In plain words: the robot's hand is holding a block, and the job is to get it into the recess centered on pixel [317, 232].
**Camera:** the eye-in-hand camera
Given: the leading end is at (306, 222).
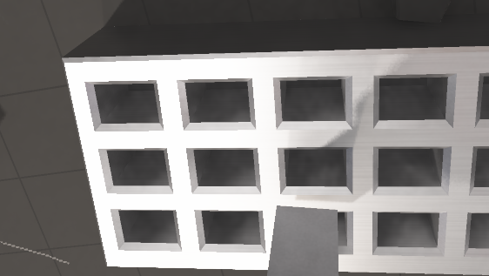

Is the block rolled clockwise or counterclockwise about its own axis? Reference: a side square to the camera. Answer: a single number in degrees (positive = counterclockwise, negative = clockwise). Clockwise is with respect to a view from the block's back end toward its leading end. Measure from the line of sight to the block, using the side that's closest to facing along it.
2
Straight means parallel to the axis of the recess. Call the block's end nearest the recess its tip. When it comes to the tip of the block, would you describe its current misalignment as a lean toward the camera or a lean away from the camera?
Toward
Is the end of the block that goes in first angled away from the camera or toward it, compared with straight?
toward
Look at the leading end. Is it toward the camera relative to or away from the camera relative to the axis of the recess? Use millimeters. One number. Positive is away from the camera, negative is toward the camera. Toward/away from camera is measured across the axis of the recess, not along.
-11
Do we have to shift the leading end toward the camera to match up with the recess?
no
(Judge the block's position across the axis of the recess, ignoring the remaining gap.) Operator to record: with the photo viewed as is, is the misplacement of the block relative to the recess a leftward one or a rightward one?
Leftward
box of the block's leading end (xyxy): [276, 204, 337, 239]
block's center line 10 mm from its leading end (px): (304, 254)
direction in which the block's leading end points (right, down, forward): [0.12, -0.42, 0.90]
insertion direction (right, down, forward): [0.10, -0.33, 0.94]
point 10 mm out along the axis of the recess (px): (318, 260)
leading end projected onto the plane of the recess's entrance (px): (307, 199)
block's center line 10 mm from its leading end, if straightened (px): (305, 251)
